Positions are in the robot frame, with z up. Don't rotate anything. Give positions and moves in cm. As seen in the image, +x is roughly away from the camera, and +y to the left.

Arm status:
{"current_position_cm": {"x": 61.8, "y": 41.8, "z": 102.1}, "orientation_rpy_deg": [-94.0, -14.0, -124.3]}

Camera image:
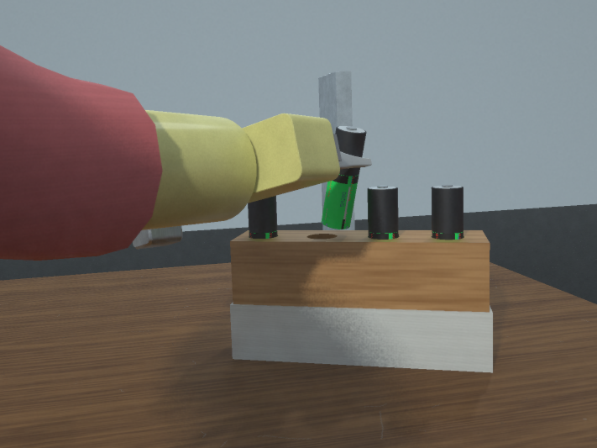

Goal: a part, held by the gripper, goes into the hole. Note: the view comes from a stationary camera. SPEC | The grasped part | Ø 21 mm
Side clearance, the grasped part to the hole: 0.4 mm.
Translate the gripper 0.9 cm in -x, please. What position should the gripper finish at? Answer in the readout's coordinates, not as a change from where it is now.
{"x": 60.9, "y": 41.8, "z": 102.1}
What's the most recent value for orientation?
[-94.0, -14.0, -124.3]
